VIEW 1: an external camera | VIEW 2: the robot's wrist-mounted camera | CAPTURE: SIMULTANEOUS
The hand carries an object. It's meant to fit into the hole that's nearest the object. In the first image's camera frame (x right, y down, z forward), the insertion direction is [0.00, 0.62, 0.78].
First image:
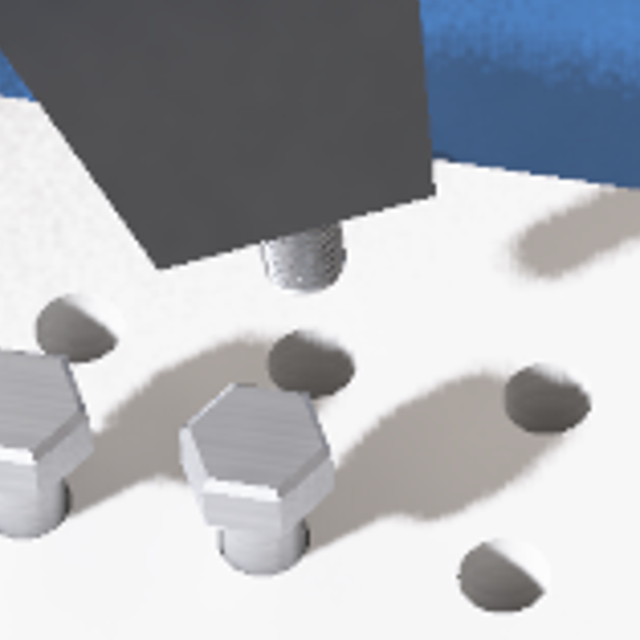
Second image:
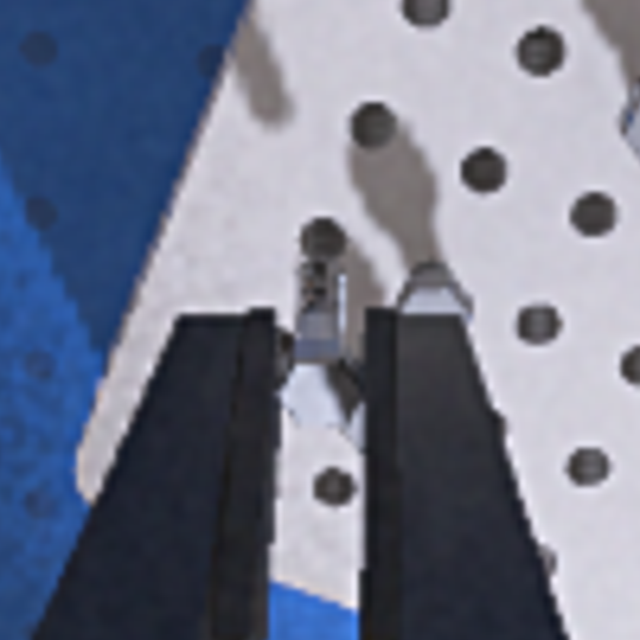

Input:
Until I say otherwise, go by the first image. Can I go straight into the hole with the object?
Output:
No. Swing the object's rear end 5 degrees right and 3 degrees to the far side, pivoting on its tip. Then guide it straight in.
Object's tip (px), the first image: [305, 263]
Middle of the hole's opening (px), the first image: [312, 363]
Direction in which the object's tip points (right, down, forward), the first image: [0.08, 0.58, 0.81]
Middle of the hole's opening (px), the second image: [323, 240]
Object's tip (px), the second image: [320, 275]
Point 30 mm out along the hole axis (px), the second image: [308, 391]
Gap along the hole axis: 8 mm
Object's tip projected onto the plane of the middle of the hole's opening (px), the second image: [324, 240]
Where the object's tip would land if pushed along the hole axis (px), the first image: [312, 364]

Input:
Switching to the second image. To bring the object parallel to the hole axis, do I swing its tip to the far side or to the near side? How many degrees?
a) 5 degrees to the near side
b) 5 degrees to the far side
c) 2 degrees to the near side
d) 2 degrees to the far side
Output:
b

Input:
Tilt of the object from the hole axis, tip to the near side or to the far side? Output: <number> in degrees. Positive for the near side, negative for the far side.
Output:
+5
